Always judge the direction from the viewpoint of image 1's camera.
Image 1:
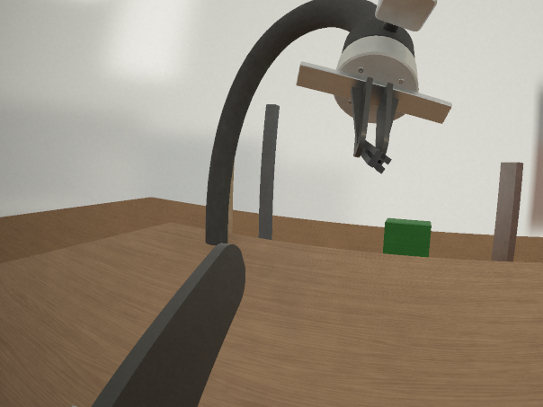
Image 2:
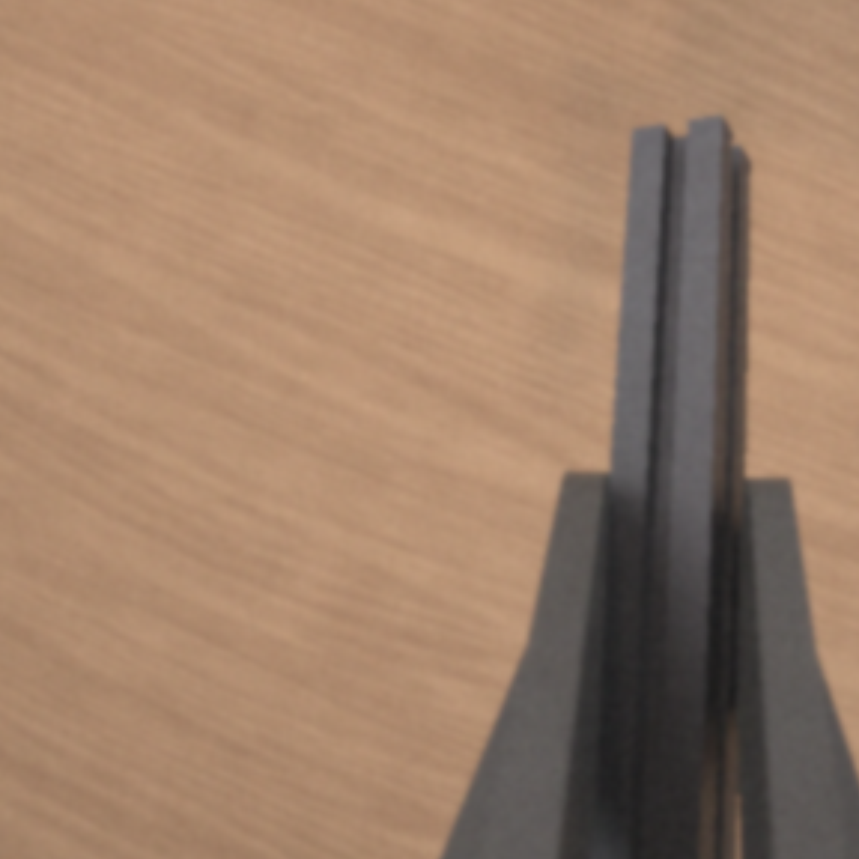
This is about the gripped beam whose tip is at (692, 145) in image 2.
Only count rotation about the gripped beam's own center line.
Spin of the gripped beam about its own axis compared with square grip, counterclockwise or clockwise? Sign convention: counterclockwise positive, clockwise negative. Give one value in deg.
-21
